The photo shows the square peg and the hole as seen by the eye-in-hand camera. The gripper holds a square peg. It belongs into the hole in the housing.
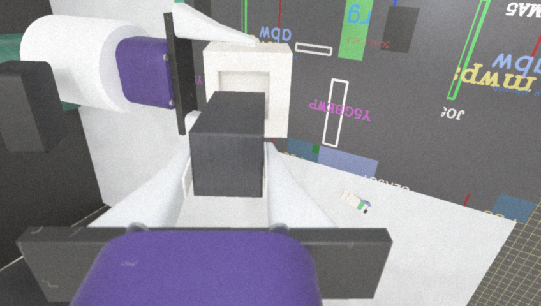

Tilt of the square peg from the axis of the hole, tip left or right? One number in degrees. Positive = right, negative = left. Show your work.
Tip at (240, 115)
50 mm back along its center line: (231, 151)
If it were straight, that would be at (235, 157)
The difference has a component of 4.4 px left
At about 2.24 px/mm, that's 4.4 / 2.24 = 2.0 mm
Its tail end leans asin(2.0 / 50) = 2° that way, so its tip points right
Answer: +2

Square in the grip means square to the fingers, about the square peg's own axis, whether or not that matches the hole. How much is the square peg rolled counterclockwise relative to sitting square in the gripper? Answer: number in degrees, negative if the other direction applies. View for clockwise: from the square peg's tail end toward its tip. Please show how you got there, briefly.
Across its tip, its midline runs from (217, 114) to (263, 115)
Square in the fingers, that would run from (217, 114) to (263, 115)
So it's rolled about 0°
Answer: 0

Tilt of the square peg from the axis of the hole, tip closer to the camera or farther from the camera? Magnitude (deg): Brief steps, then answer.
If it were straight, the square peg would be seen about 22° from end-on
It's seen about 19° from end-on
Its tail end leans 22 - 19 = 3° closer to the camera, so its tip points farther from the camera
Answer: Farther, 3°

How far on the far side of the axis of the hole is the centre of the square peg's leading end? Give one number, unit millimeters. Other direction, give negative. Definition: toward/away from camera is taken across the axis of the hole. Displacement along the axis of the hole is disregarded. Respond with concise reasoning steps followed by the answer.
Tip at (240, 115), hole at (244, 97)
Gap along the axis ≈ 21.6 mm
Pushed straight in, it lands at (242, 102)
Its miss has a component of 5.7 px farther from the camera
Scale that way ≈ 1.45 px/mm
Offset = 5.7 / 1.45 = 3.9 mm
Answer: +3.9

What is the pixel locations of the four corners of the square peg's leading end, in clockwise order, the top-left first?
(216, 91), (263, 93), (262, 136), (218, 135)

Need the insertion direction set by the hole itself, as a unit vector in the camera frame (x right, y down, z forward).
[-0.04, -0.49, 0.87]

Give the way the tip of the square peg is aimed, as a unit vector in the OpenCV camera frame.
[-0.01, -0.43, 0.90]
